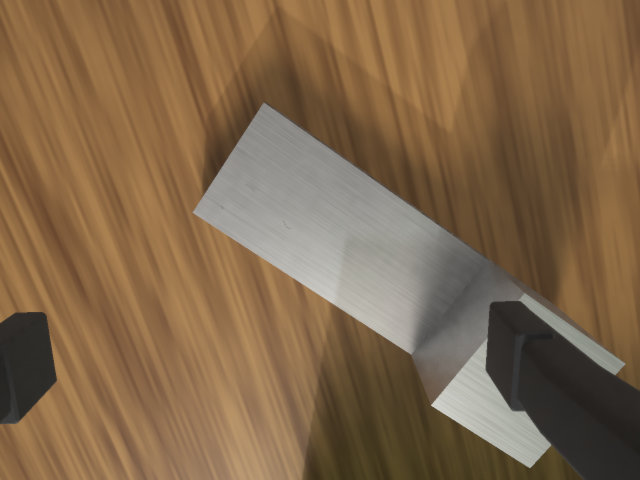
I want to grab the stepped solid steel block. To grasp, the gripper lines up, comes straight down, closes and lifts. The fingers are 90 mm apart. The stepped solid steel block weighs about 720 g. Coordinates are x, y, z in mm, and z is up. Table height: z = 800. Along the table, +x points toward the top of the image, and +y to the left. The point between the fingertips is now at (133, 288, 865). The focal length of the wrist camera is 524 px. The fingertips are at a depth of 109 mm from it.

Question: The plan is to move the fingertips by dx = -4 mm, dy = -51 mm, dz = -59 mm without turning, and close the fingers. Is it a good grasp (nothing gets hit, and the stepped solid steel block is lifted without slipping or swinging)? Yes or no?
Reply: No

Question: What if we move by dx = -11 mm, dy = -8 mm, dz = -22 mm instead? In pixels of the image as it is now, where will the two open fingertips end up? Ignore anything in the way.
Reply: (130, 347) and (485, 339)

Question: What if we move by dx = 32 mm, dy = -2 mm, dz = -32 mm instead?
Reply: (104, 172) and (461, 164)

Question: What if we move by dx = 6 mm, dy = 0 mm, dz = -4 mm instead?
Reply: (58, 313) and (483, 303)

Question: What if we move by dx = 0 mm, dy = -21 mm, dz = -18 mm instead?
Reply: (176, 312) and (548, 304)

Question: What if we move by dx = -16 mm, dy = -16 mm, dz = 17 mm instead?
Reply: (105, 471) and (596, 459)

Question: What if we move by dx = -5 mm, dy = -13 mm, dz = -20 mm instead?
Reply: (147, 329) and (510, 320)

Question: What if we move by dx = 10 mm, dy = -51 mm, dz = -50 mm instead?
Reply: (304, 239) and (607, 233)

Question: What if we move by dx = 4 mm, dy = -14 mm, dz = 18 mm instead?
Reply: (84, 372) and (605, 360)
